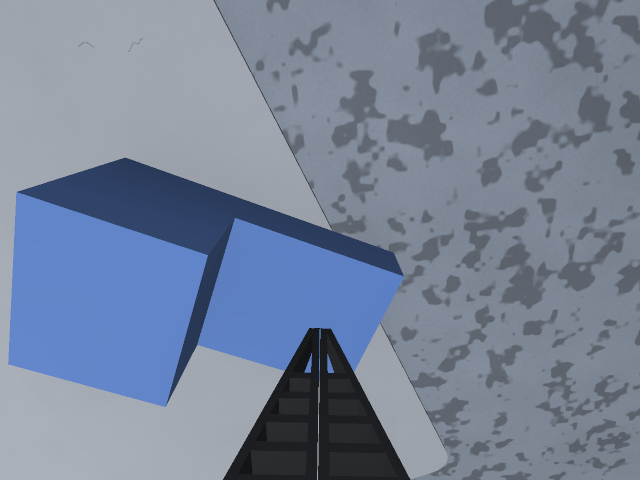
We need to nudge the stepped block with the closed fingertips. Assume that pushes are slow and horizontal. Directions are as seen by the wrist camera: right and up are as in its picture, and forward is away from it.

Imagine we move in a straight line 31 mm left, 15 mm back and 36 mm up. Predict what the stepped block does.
It slides, and turns counterclockwise by about 20° (seen from above).

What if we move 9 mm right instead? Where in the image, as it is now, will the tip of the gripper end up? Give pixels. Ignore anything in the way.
[350, 335]

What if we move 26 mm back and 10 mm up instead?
[319, 324]

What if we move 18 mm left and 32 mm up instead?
[262, 231]

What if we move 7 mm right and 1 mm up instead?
[342, 332]

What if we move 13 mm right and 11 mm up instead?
[363, 299]

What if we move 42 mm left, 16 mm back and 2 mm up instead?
[158, 346]
